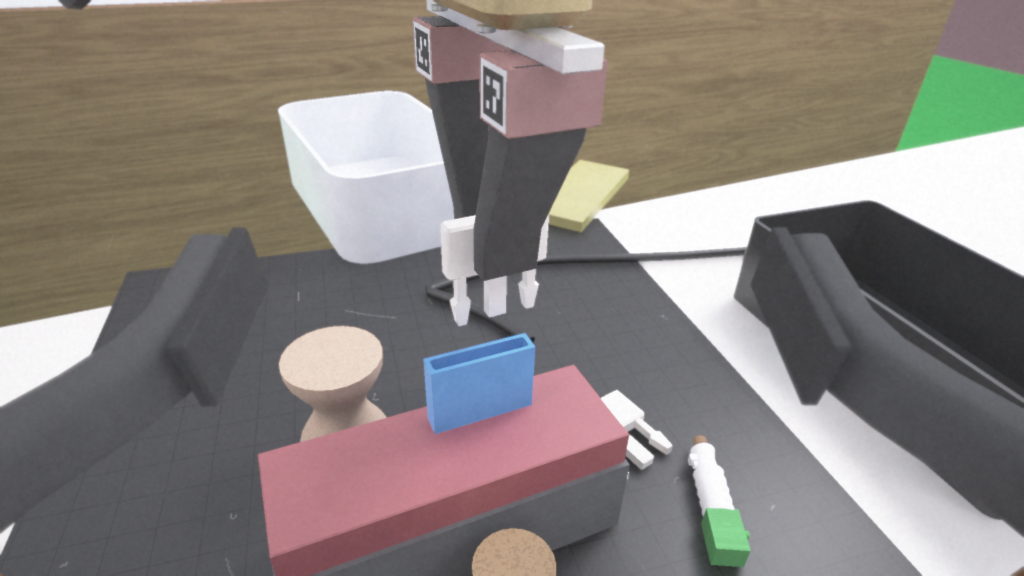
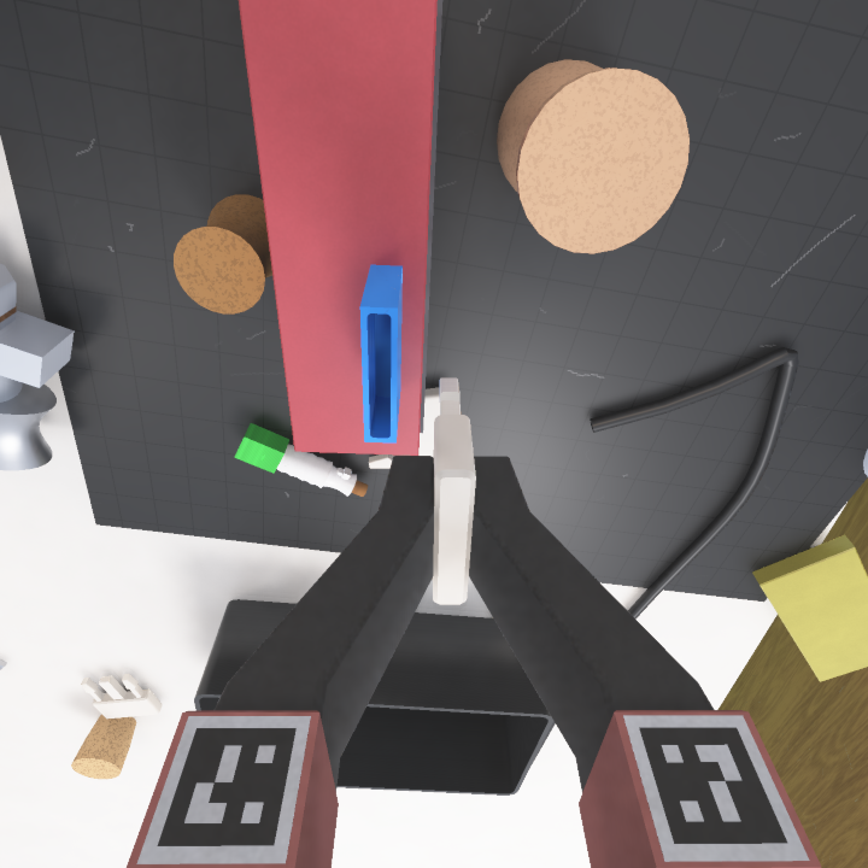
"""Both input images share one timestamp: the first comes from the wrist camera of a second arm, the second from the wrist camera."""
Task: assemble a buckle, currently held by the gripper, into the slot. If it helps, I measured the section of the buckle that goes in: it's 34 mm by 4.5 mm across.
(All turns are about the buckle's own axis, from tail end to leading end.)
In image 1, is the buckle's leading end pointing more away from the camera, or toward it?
away
